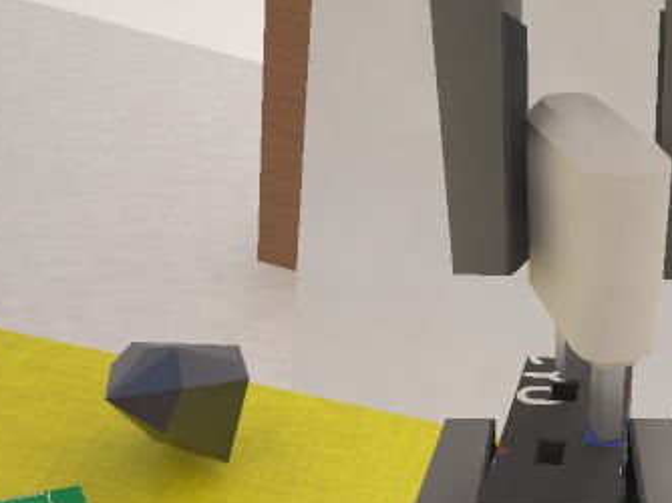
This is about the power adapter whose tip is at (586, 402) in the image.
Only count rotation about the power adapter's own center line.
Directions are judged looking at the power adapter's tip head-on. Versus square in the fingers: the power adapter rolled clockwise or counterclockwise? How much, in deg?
24° clockwise
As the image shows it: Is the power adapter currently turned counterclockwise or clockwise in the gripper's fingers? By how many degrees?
24° counterclockwise
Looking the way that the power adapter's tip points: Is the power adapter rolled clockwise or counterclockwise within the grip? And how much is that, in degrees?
24° counterclockwise
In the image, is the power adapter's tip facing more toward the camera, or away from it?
away
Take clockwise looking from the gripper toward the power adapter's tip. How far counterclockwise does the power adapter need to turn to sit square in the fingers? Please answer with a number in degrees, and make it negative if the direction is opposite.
-24
